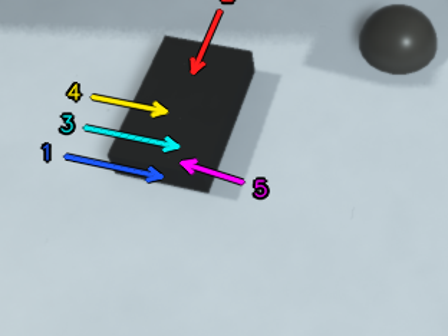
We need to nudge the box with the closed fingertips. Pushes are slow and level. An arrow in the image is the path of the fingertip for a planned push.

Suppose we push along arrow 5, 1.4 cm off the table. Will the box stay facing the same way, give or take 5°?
No.

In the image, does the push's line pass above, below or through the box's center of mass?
Below it

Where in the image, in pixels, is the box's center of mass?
(185, 110)

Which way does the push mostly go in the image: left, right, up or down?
left
